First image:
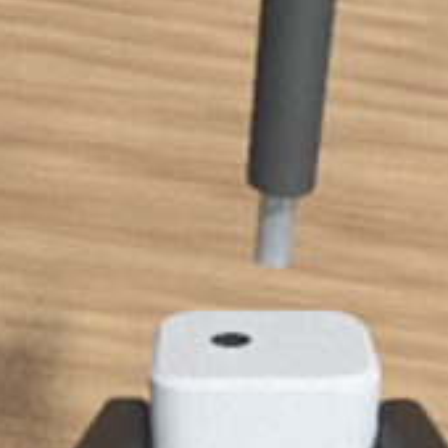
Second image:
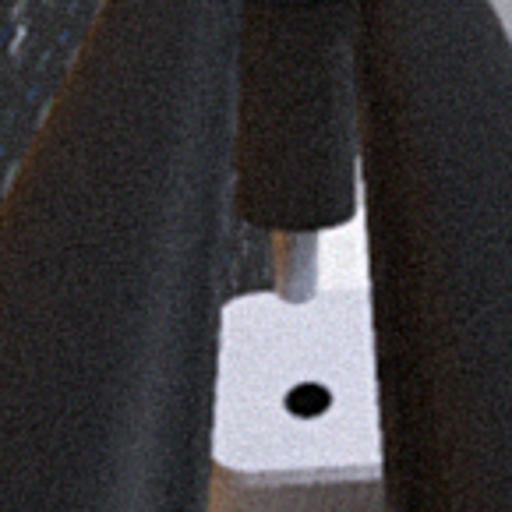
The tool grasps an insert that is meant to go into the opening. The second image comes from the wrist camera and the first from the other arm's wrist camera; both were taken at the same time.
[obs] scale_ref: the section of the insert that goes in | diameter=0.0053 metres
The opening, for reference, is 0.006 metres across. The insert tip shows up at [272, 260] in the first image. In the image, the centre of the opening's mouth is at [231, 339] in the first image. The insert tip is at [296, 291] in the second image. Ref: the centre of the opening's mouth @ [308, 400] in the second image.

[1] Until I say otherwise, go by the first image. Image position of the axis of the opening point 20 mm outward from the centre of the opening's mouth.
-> [230, 200]

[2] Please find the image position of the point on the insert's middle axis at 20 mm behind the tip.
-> [286, 116]

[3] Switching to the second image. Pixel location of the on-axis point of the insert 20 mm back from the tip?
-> [296, 147]

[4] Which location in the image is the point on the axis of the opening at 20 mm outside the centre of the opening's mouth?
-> [289, 269]

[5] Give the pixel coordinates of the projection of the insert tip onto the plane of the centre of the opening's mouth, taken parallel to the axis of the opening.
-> [306, 364]

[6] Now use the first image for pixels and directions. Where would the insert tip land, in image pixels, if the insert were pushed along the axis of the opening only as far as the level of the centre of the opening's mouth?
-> [271, 339]

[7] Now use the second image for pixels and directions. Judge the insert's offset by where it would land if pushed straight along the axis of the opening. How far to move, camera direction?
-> 6 mm toward the camera.

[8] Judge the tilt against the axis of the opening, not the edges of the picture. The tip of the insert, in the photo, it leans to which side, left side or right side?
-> left

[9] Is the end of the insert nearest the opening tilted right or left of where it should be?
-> left

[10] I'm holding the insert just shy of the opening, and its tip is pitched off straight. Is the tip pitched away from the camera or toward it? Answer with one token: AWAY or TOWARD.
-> TOWARD
